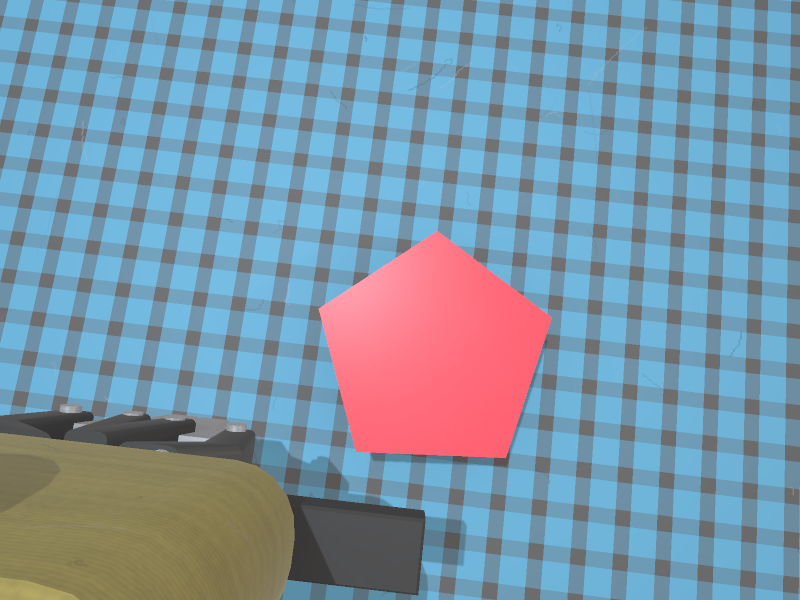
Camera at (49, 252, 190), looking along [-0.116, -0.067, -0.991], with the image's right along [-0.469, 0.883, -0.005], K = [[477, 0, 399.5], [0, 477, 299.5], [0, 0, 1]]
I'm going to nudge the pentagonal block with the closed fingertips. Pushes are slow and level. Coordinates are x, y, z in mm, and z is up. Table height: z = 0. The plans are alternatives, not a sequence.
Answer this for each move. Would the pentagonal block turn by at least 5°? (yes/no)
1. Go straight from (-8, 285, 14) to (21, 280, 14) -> yes
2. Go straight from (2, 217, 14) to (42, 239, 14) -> yes
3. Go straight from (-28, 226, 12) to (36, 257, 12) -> no
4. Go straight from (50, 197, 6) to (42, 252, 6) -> no
